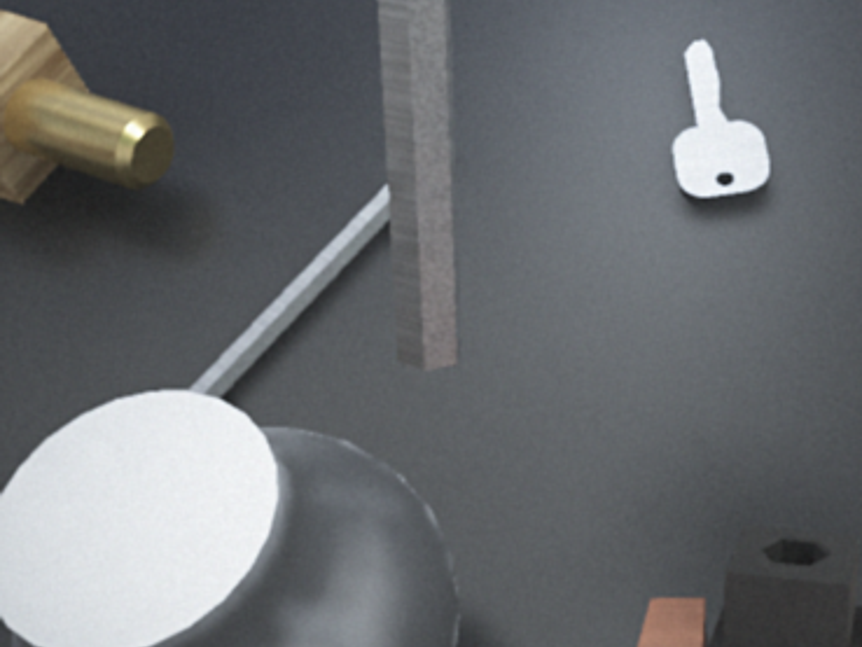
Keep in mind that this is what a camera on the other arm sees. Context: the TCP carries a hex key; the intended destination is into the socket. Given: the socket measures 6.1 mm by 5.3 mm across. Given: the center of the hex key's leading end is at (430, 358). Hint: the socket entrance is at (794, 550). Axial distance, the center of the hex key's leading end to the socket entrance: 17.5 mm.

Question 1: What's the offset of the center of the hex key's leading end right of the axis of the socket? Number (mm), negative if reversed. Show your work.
Tip at (430, 358), socket at (794, 550)
Gap along the axis ≈ 17.5 mm
Pushed straight in, it lands at (433, 550)
Its miss has a component of 361.2 px left
Scale that way ≈ 11.33 px/mm
Offset = 361.2 / 11.33 = 31.9 mm
Answer: -31.9
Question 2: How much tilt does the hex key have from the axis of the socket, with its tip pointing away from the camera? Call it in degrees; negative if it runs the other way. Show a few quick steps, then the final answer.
If it were straight, the hex key would be seen about 73° from end-on
It's seen about 62° from end-on
Its back end leans 73 - 62 = 11° towards the camera, so its tip points away from the camera
Answer: 11
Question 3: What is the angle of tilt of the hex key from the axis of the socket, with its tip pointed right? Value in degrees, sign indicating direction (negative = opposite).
0
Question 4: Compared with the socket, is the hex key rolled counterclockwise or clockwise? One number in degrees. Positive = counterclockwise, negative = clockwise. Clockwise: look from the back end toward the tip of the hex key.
-17
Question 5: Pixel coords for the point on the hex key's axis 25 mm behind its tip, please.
(417, 71)
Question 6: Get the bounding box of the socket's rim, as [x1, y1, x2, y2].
[762, 537, 826, 564]
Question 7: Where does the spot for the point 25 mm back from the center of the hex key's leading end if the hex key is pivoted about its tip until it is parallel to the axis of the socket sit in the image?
(425, 61)
